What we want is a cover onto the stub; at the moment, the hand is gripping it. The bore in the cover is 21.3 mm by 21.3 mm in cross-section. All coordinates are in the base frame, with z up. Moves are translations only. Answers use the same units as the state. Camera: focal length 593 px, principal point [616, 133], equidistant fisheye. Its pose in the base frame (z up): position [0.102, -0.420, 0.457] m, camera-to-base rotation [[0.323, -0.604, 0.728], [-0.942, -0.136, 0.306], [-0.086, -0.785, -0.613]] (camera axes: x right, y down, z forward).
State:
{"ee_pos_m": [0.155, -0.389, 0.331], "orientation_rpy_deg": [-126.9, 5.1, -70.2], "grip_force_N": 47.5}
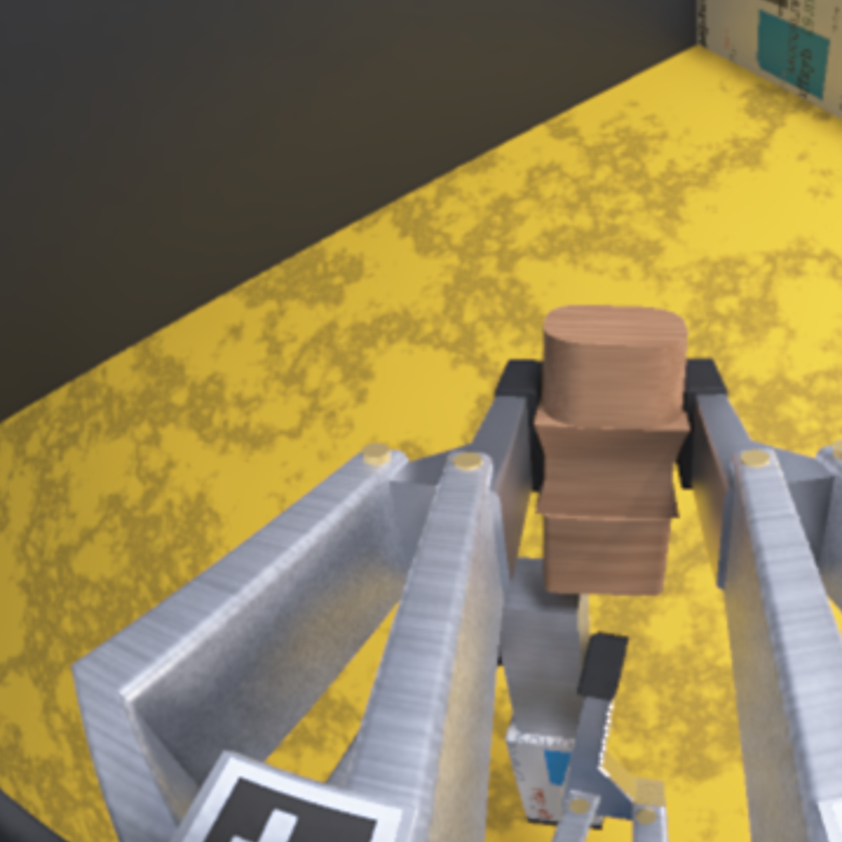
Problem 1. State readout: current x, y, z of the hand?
[0.155, -0.389, 0.331]

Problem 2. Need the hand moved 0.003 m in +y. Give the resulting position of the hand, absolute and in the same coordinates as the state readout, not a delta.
[0.155, -0.386, 0.331]
